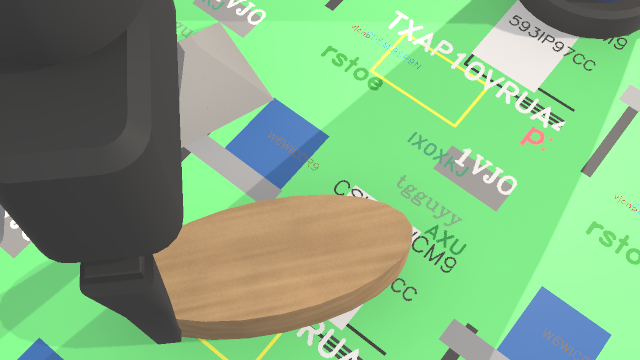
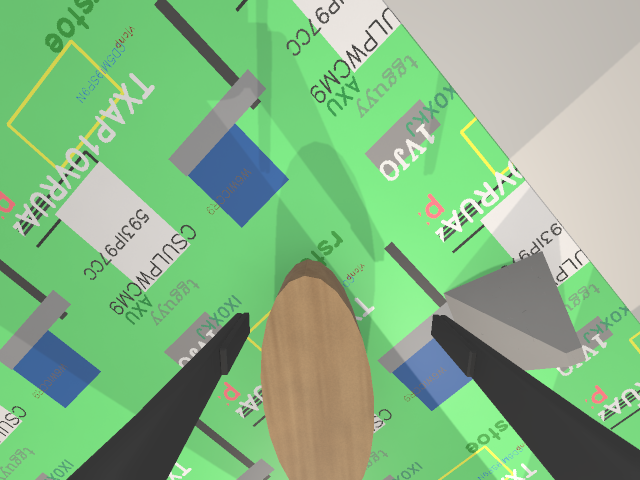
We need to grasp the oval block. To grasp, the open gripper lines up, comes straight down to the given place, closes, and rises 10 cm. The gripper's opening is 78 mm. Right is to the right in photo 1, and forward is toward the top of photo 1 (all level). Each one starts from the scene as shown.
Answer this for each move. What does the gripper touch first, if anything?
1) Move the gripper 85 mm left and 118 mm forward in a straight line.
Nothing
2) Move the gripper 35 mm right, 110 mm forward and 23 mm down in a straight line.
The oval block
